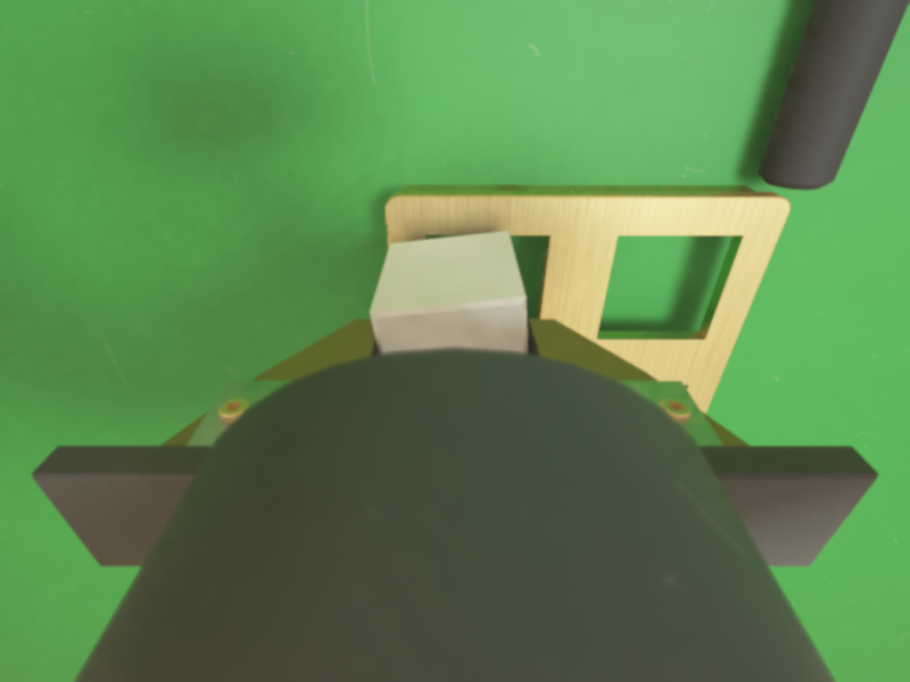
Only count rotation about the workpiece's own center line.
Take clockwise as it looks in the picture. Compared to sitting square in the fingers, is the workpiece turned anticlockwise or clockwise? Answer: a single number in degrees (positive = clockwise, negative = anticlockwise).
-7
